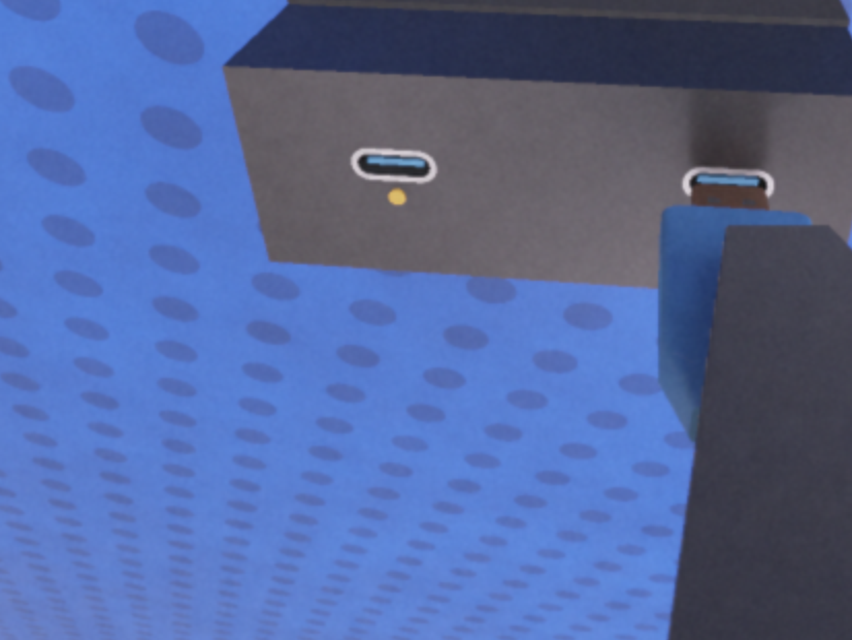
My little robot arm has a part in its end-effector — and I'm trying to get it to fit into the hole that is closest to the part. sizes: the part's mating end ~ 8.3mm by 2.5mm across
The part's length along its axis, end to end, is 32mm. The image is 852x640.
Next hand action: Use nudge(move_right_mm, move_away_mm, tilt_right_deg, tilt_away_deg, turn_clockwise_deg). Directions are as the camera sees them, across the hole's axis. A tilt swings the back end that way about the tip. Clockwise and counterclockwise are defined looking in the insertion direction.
nudge(0.1, 0.0, 0, 0, 0)
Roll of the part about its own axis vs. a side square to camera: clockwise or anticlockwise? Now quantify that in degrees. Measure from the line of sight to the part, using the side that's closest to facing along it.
Clockwise, 12°
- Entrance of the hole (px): (728, 184)
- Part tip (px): (728, 193)
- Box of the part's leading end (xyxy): [690, 182, 766, 204]
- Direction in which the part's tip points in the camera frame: [0.11, -0.53, 0.84]
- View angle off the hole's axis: 34°
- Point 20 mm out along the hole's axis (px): (743, 306)
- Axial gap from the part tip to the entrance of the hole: 1.7 mm
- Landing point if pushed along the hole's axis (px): (727, 185)
